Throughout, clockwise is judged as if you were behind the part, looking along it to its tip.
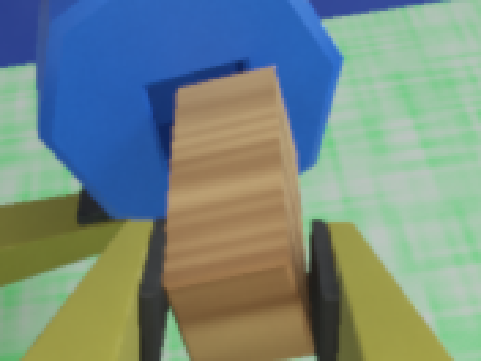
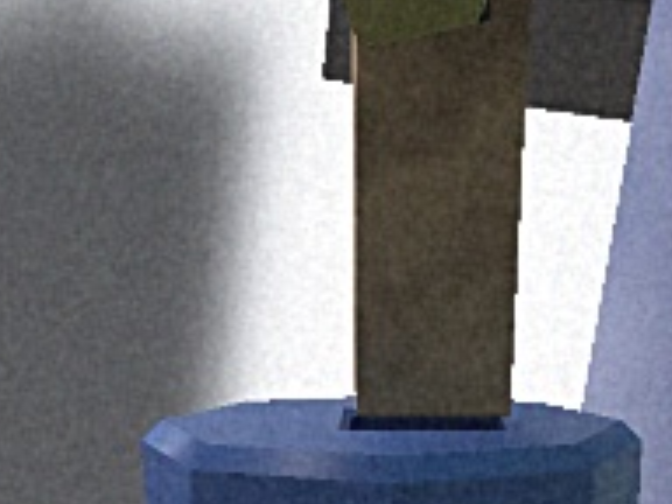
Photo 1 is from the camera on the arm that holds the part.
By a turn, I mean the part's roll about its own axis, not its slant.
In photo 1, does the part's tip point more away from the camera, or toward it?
Away
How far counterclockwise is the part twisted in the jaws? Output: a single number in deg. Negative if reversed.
15
